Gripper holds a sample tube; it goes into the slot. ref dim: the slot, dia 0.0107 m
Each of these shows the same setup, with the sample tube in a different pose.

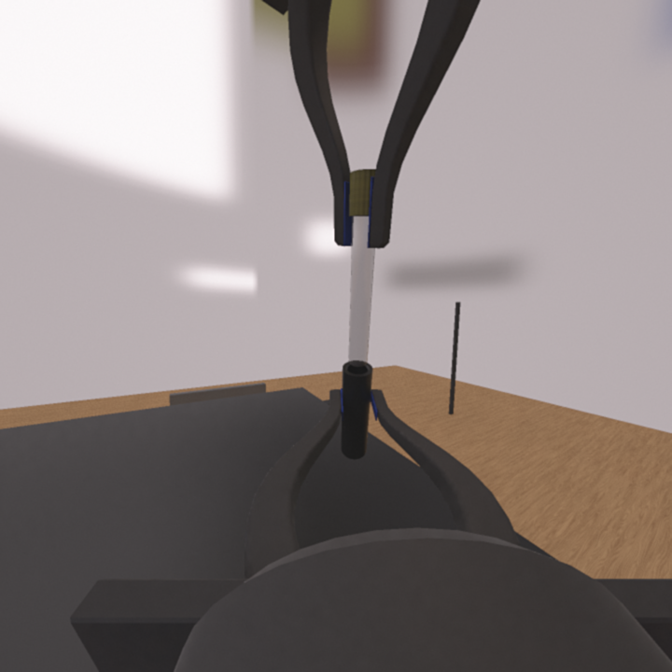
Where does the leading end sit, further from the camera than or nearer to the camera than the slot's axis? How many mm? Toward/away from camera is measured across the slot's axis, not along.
0 mm
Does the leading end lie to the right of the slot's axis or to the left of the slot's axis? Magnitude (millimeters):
0 mm
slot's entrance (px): [357, 367]
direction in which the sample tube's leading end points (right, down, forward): [0.00, 0.90, 0.43]

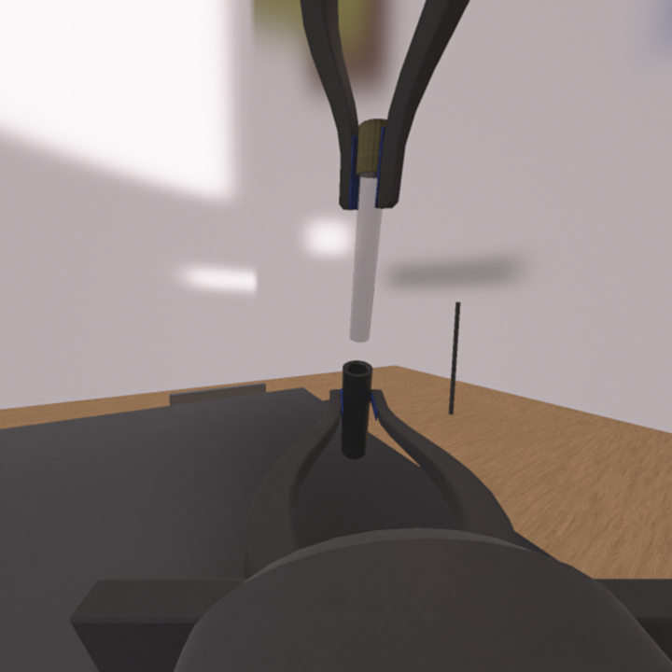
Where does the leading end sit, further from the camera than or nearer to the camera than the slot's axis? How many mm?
0 mm
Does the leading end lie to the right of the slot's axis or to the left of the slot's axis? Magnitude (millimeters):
0 mm
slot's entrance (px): [357, 367]
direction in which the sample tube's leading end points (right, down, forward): [-0.03, 0.91, 0.42]

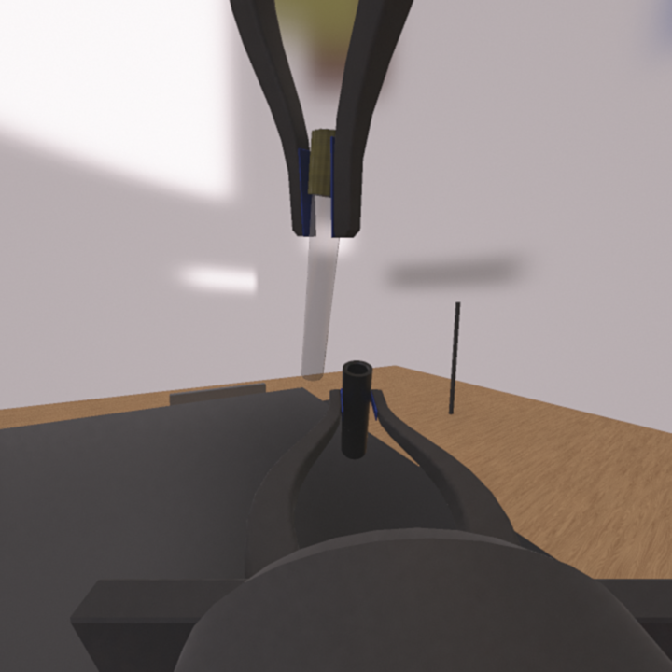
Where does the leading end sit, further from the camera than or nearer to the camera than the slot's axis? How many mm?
nearer, 19 mm
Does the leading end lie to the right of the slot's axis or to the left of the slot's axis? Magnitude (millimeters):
left, 22 mm
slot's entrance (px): [357, 367]
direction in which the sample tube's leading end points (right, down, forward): [-0.12, 0.87, 0.48]

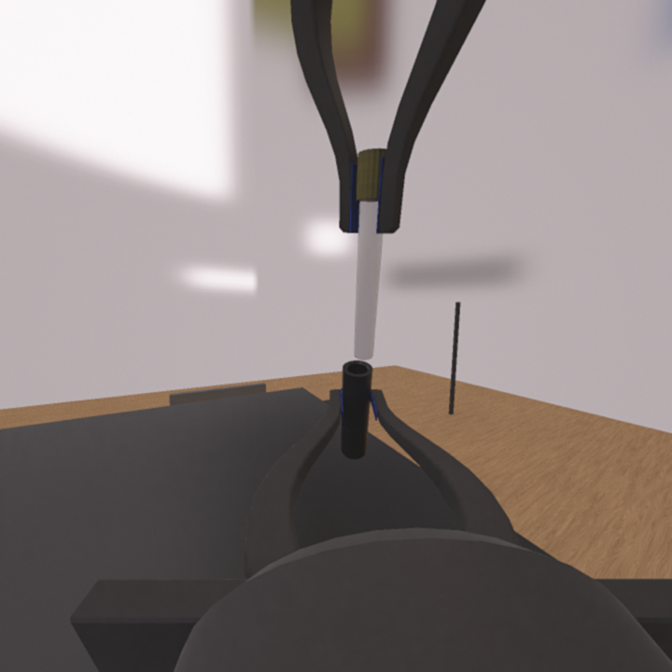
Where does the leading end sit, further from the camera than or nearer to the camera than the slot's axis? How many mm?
nearer, 2 mm
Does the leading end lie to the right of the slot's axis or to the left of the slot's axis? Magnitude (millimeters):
right, 3 mm
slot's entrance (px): [357, 367]
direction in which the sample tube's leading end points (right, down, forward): [0.00, 0.90, 0.43]

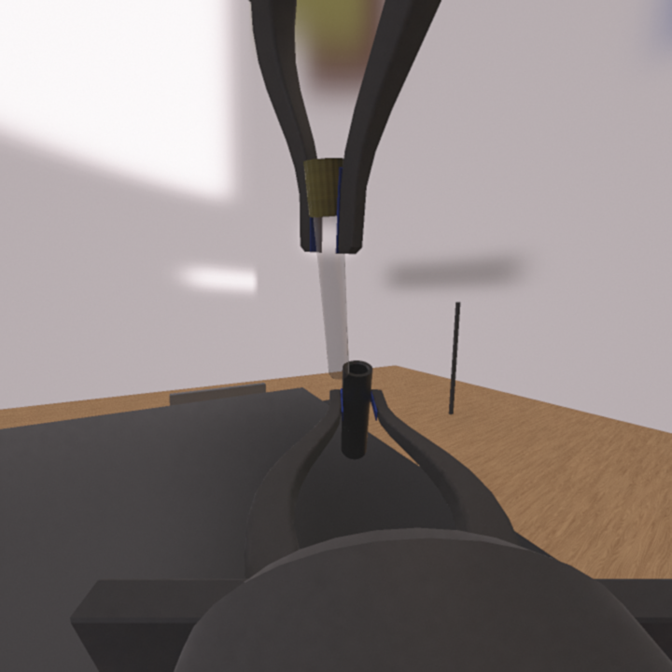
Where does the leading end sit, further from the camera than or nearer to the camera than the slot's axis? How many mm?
nearer, 11 mm
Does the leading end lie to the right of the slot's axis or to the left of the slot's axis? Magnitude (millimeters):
left, 9 mm
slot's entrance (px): [357, 367]
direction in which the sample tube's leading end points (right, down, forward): [0.06, 0.84, 0.54]

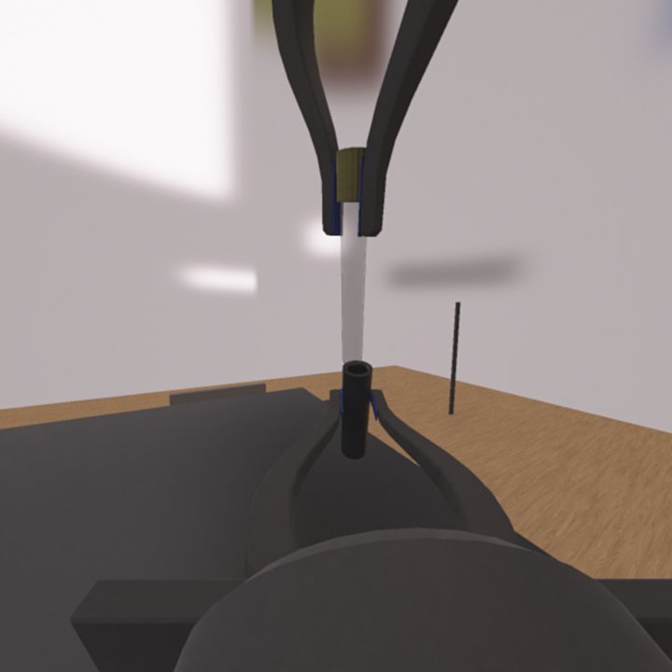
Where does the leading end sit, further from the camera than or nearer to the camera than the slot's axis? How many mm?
nearer, 6 mm
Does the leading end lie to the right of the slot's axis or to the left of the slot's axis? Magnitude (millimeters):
left, 3 mm
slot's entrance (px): [357, 367]
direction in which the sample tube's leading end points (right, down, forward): [0.02, 0.89, 0.45]

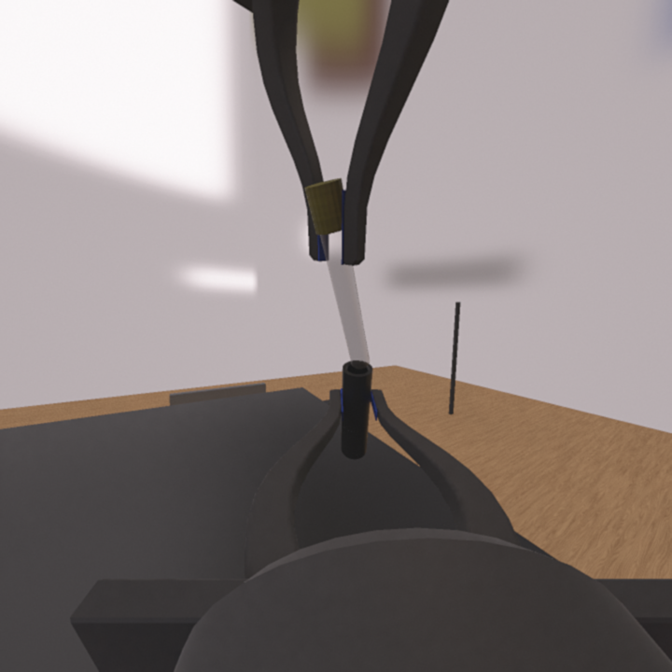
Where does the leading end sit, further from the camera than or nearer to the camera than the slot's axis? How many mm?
further, 2 mm
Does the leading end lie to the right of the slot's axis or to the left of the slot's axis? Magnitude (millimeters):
right, 2 mm
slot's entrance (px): [357, 367]
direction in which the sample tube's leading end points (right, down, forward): [0.22, 0.77, 0.60]

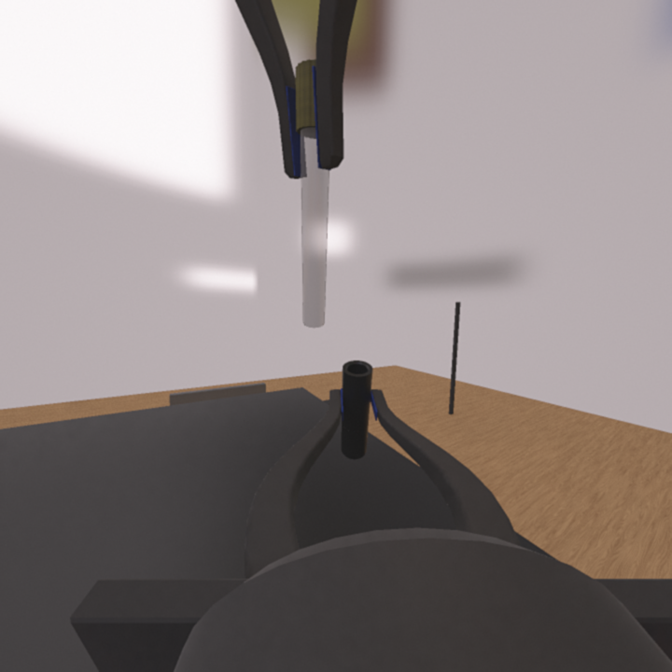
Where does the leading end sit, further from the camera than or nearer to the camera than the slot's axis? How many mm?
nearer, 6 mm
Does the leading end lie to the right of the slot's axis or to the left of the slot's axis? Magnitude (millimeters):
left, 21 mm
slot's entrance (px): [357, 367]
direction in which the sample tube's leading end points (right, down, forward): [-0.05, 0.90, 0.44]
